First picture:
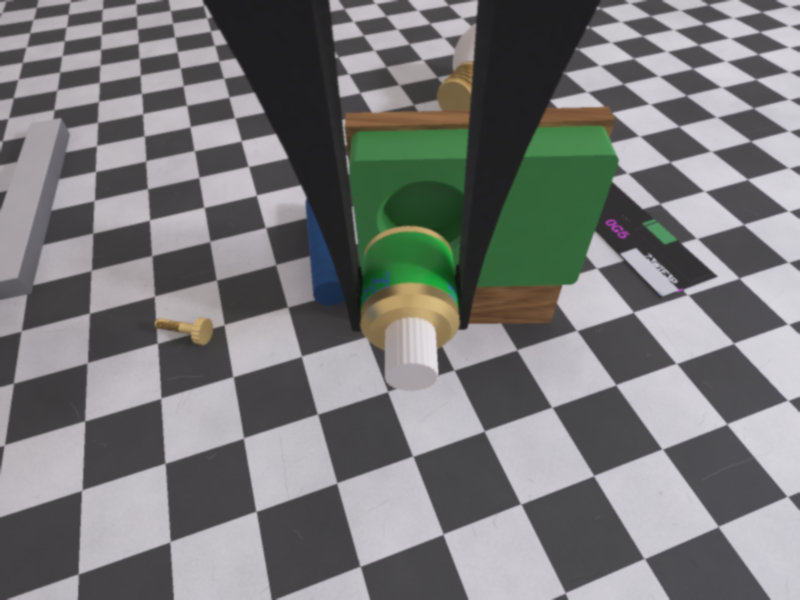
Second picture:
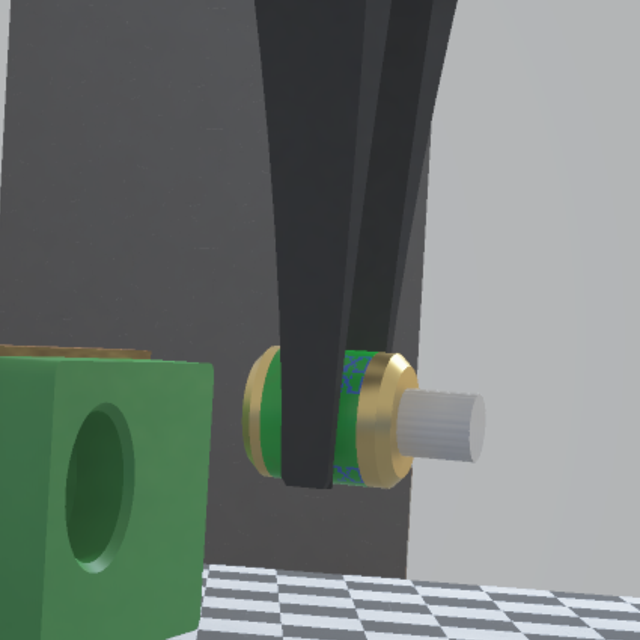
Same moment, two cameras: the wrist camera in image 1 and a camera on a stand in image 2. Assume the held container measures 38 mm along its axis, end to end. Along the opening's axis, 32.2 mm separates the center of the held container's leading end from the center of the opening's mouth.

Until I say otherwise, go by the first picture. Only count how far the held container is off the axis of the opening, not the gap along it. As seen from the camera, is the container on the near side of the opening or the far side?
near

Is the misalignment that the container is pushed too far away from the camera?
No
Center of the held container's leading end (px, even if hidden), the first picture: [407, 253]
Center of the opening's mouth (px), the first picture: [425, 221]
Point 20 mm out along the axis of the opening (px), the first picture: [428, 265]
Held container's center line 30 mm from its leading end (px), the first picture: [410, 348]
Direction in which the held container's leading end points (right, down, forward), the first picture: [-0.01, -0.77, 0.64]
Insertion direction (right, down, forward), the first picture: [0.00, -0.76, 0.65]
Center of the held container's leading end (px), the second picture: [260, 410]
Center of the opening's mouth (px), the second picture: [101, 487]
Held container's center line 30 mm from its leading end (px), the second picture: [431, 424]
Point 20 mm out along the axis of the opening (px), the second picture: [201, 497]
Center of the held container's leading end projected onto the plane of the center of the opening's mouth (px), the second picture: [93, 397]
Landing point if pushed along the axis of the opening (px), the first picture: [406, 178]
